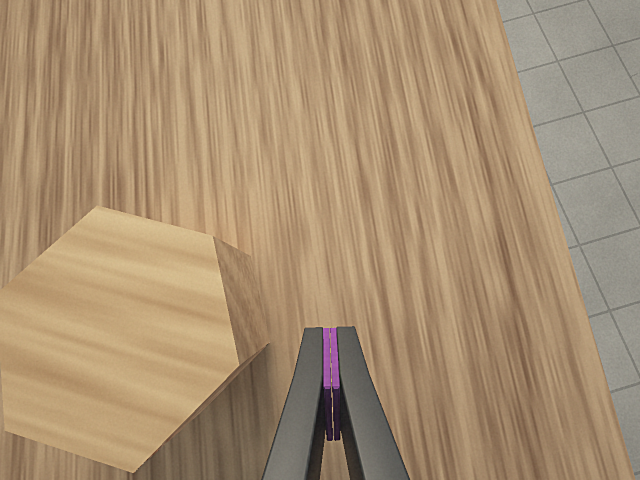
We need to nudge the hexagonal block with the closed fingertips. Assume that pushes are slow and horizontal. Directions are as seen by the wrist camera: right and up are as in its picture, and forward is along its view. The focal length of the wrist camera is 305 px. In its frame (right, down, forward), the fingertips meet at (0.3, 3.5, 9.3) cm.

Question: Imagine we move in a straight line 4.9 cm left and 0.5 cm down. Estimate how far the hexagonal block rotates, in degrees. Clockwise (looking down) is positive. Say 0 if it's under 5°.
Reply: 27
